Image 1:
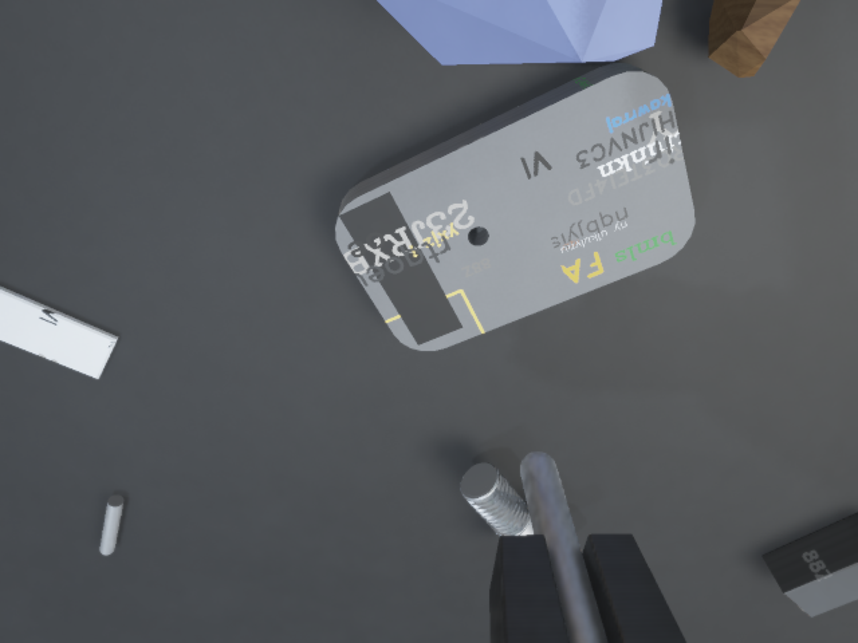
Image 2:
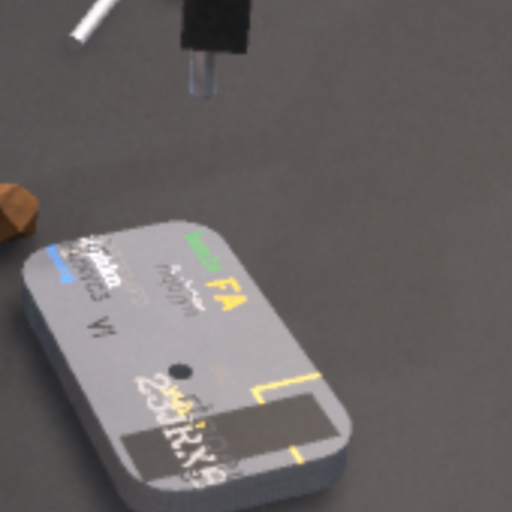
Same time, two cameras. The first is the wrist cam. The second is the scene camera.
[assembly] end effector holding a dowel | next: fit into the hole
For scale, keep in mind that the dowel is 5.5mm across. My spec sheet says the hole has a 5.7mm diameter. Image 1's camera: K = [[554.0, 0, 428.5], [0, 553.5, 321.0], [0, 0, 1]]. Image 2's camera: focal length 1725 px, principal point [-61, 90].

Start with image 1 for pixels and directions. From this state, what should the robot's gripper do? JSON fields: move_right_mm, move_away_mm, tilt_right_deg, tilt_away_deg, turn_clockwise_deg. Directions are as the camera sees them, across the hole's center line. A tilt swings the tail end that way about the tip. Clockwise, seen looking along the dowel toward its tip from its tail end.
{"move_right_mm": -0.1, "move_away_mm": 0.0, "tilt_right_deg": 0, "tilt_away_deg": 0, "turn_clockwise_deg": 0}
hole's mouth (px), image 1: [478, 236]
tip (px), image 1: [534, 456]
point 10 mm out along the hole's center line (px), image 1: [482, 254]
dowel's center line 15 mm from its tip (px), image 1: [557, 543]
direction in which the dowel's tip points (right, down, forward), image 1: [-0.04, -0.57, 0.82]
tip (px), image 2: [201, 98]
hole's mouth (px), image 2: [180, 371]
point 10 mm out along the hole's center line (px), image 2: [182, 339]
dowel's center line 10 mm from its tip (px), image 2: [204, 58]
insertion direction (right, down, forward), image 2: [0.02, 0.84, 0.54]
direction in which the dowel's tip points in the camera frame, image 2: [0.02, 0.84, 0.54]
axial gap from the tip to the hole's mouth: 76 mm
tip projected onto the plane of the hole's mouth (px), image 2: [180, 371]
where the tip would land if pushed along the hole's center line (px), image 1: [478, 236]
